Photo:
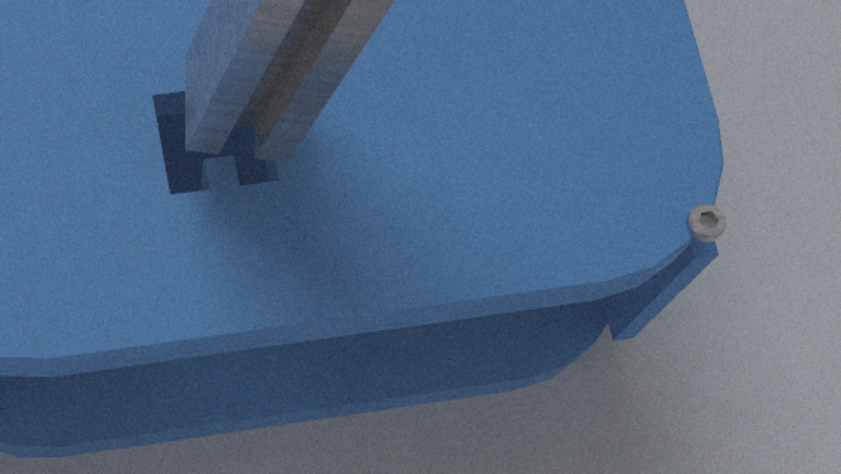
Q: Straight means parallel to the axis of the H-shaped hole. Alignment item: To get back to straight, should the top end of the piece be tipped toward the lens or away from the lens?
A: The top end should be tipped 3° toward the lens.

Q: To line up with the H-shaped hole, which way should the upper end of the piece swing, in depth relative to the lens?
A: Toward the lens

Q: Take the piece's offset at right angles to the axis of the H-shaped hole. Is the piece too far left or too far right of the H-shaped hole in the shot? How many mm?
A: Right, 1.8 mm

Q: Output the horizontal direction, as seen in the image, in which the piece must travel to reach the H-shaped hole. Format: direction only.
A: left

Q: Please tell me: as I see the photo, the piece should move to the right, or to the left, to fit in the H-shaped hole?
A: To the left

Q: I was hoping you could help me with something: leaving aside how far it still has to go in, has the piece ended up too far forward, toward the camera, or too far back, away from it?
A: back

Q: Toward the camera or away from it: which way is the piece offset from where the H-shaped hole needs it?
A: Away

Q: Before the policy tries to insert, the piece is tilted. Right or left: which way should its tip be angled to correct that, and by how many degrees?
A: Right, 10 degrees

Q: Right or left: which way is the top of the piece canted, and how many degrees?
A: Right, 10 degrees

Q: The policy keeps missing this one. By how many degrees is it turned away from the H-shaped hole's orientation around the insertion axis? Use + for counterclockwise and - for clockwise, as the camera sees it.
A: -10°

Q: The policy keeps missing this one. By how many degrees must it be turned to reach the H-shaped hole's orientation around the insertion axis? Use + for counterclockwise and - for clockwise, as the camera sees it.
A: 10°
